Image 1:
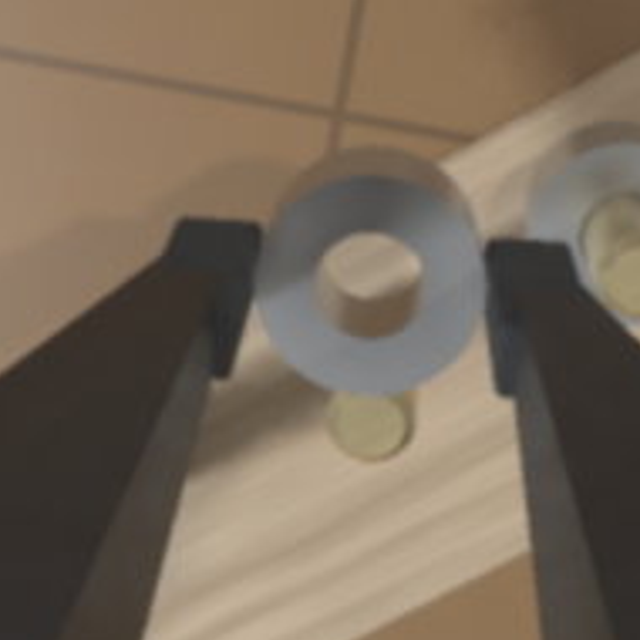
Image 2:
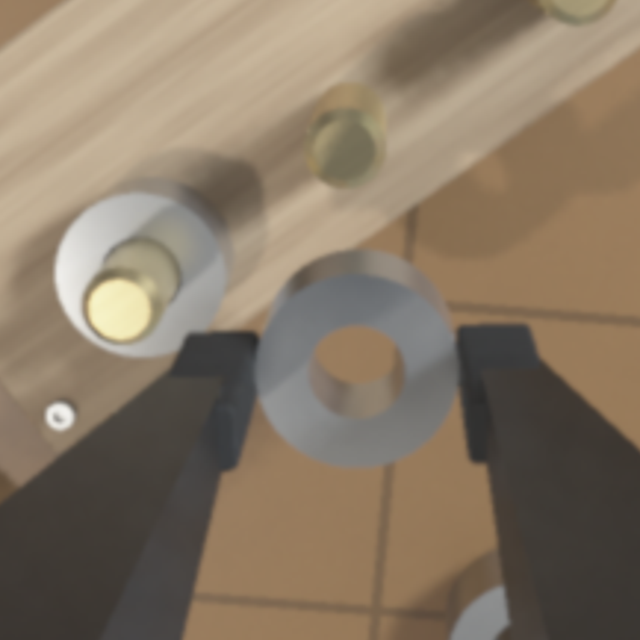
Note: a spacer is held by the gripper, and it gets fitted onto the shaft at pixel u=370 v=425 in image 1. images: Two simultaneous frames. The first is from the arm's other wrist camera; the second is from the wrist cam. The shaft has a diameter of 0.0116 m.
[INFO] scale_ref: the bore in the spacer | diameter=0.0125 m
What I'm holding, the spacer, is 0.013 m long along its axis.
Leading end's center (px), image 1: (373, 249)
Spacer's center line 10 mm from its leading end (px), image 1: (370, 278)
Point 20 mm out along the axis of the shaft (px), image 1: (364, 502)
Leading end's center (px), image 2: (358, 340)
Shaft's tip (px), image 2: (345, 150)
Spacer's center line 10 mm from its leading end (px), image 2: (357, 364)
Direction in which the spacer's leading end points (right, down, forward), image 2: [0.00, -0.18, 0.98]
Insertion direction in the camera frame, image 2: [-0.01, -0.18, 0.98]
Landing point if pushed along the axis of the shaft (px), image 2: (359, 326)
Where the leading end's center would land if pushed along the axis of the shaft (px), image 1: (375, 234)

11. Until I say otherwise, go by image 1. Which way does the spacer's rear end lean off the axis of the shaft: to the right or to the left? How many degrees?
0 deg

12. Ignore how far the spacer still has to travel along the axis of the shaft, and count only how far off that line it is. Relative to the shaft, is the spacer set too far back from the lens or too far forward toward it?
Too far forward toward the lens, 25.4 mm.

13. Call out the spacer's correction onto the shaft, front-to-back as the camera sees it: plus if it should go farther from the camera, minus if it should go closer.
+25.4 mm

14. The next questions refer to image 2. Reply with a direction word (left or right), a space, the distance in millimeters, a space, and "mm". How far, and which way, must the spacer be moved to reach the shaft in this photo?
left 1.9 mm

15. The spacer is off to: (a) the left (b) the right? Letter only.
b
